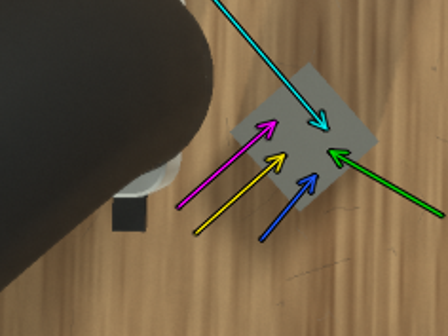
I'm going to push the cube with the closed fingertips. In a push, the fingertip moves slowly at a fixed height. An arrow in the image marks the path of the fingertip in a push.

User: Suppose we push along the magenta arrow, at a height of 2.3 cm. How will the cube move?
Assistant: It slides, and turns clockwise by about 30° (seen from above).
